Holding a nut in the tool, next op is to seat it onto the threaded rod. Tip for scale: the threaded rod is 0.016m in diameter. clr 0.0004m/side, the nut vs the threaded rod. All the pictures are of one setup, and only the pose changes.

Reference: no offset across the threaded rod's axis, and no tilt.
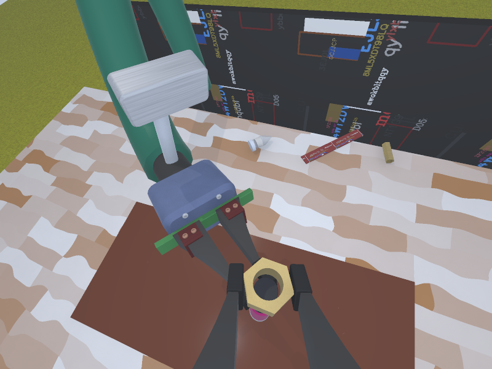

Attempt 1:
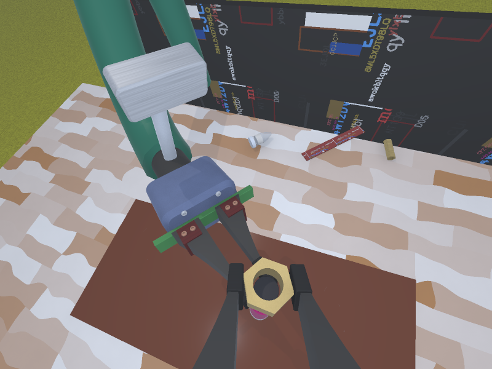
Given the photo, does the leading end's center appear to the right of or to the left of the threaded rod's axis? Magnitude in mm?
0.0 mm

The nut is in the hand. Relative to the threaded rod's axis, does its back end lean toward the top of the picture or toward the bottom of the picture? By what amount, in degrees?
up, 1°

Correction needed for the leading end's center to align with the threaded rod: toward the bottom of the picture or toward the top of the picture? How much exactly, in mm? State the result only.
down, 0.1 mm

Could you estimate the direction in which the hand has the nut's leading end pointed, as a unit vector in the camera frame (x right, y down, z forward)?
[0.00, 0.59, 0.81]

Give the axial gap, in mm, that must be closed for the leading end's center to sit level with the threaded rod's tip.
Can't tell exactly when looking along the axis: probably 0 to 12 mm. A look from the side would settle it.
